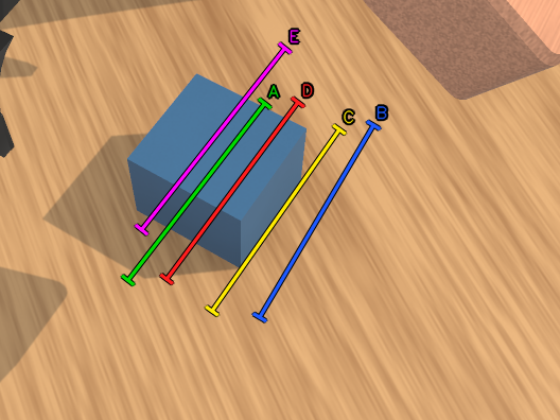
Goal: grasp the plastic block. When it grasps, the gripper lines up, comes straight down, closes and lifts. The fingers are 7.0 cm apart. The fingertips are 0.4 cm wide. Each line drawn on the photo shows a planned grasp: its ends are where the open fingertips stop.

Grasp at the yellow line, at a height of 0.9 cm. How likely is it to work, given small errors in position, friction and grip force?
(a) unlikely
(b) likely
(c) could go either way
a
